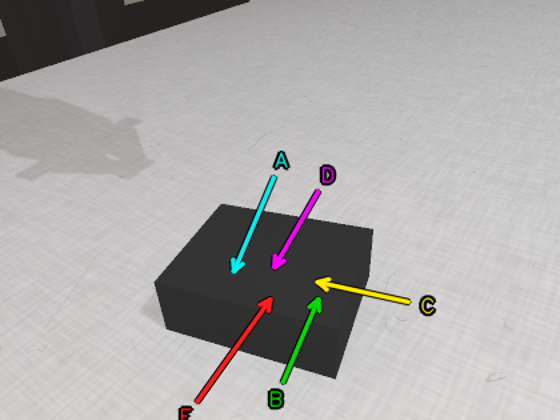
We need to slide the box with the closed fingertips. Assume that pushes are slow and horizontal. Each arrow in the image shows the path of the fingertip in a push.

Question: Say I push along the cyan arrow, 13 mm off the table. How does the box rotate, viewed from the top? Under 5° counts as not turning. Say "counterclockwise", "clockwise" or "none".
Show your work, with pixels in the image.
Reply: The push goes from (274, 177) to (233, 271).
In the image, it goes mostly down.
The center of mass is at (270, 279).
The push's line passes left of the center of mass.
Pushing down, left of the center of mass, turns it counterclockwise.
Answer: counterclockwise
